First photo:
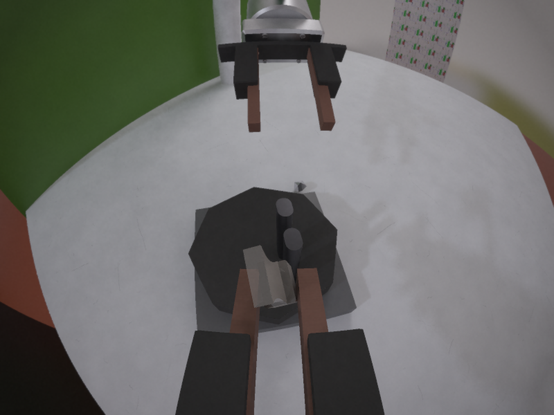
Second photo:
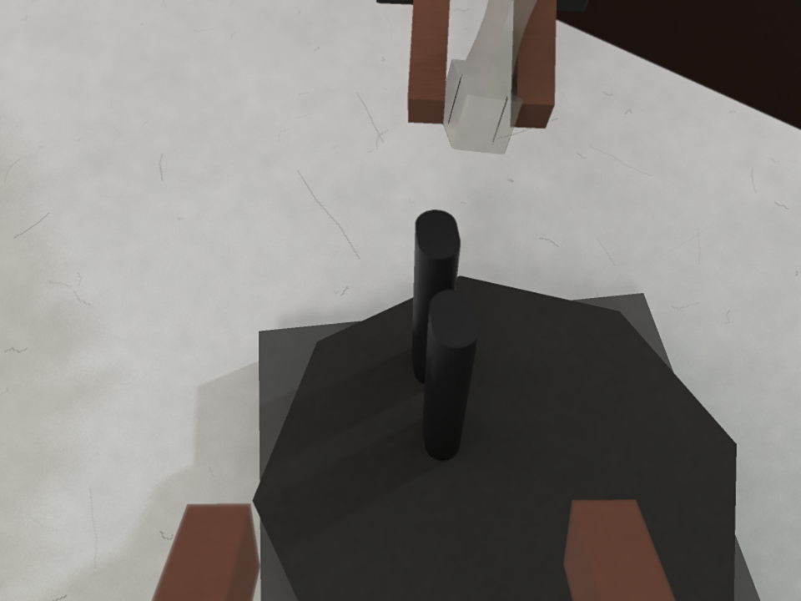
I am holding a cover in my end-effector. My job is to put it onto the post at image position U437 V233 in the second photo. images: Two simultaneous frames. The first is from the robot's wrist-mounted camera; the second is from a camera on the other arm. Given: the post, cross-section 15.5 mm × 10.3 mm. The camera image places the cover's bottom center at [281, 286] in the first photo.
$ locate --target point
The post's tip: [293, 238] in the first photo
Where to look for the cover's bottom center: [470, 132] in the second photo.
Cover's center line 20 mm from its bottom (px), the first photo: [273, 282]
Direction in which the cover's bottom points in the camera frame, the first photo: [0.20, 0.40, 0.89]
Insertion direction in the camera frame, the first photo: [0.01, 0.63, 0.78]
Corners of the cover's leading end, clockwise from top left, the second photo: [437, 111], [487, 117], [505, 155], [452, 149]
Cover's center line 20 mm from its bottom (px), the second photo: [492, 59]
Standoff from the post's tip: 4 mm
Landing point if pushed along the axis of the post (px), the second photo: [469, 145]
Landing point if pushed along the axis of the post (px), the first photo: [281, 289]
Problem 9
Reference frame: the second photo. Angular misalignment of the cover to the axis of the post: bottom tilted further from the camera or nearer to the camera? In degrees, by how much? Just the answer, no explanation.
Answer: Nearer, 14.8°
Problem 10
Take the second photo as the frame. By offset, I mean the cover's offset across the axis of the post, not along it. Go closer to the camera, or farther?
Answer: Closer.
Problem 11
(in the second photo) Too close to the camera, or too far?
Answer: Too far.
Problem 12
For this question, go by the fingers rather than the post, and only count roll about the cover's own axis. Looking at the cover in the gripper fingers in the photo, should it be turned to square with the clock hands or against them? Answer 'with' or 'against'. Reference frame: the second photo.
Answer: with
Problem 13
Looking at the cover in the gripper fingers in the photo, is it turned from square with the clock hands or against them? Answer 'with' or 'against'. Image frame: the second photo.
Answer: against
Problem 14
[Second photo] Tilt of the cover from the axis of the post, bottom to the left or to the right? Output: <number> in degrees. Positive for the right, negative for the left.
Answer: -10.2
